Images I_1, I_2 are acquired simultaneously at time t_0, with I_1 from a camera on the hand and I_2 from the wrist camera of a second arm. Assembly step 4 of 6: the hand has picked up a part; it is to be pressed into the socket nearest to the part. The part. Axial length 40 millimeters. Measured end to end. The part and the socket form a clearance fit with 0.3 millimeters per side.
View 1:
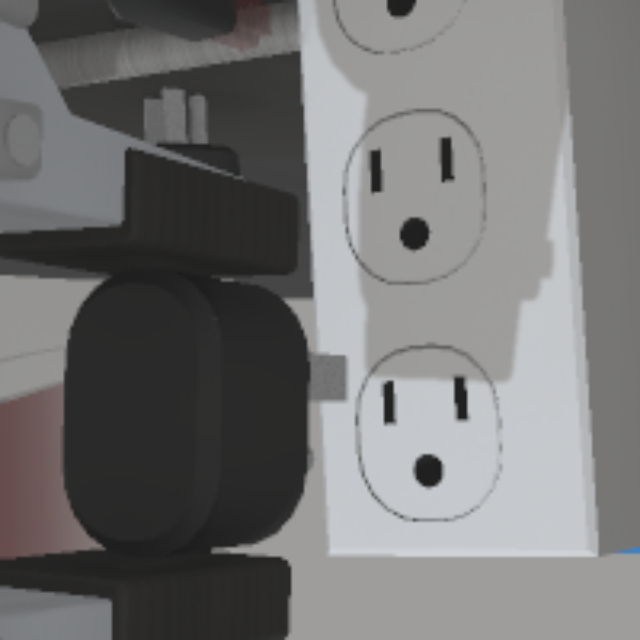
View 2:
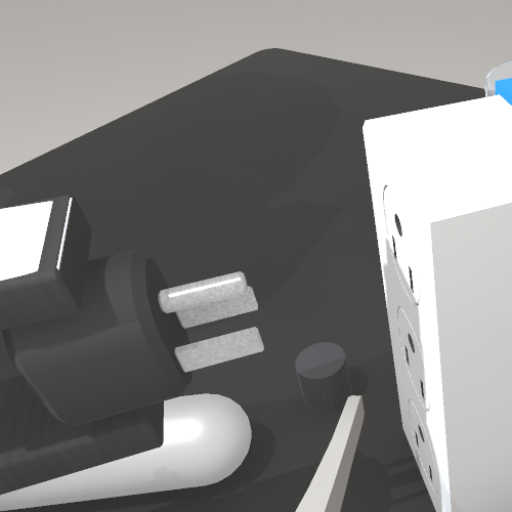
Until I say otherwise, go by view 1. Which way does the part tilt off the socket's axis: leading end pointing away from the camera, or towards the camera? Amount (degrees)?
away, 3 degrees
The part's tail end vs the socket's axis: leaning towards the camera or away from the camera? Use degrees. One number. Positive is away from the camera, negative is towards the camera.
-3
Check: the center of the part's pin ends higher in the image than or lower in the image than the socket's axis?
higher
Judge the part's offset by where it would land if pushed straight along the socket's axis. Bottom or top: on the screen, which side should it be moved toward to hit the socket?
bottom
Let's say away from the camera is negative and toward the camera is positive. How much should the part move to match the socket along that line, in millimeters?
+1.3 mm
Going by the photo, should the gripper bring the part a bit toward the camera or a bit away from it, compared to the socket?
A bit toward the camera, 1.3 mm.
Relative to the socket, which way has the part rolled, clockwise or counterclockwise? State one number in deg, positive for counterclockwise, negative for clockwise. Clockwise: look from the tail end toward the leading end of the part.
-4
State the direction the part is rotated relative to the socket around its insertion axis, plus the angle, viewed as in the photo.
clockwise, 4°
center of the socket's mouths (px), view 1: (426,433)
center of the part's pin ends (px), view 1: (302,415)
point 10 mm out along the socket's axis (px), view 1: (395,435)
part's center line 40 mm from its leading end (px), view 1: (131,411)
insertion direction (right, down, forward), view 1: [0.58, 0.02, 0.82]
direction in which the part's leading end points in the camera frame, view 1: [0.53, 0.05, 0.85]
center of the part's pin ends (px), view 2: (252,301)
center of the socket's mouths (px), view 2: (400,245)
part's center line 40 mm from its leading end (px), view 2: (42,354)
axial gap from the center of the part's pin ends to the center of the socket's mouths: 33.7 mm
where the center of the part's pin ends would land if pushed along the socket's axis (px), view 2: (403,260)
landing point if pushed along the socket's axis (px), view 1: (417,412)
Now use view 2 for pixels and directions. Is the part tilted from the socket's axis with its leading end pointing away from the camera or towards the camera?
towards
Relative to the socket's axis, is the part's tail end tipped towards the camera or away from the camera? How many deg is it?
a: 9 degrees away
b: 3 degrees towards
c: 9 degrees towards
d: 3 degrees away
d
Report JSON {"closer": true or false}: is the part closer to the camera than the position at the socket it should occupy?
{"closer": false}
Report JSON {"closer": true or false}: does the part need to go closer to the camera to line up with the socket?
{"closer": true}
